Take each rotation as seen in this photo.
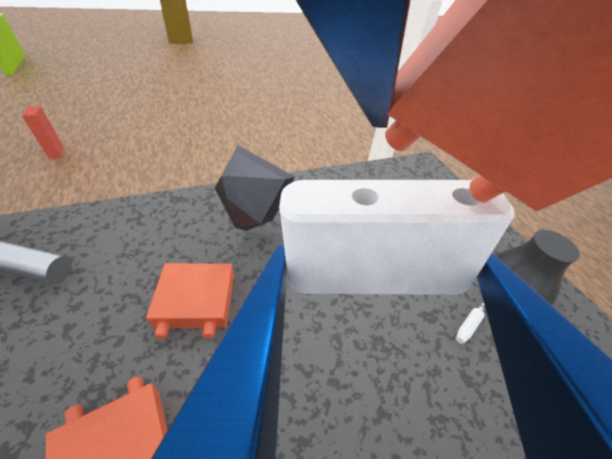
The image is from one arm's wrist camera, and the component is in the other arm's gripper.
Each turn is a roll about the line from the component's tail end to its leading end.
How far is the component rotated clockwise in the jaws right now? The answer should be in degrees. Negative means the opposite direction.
4

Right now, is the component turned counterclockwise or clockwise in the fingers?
Clockwise
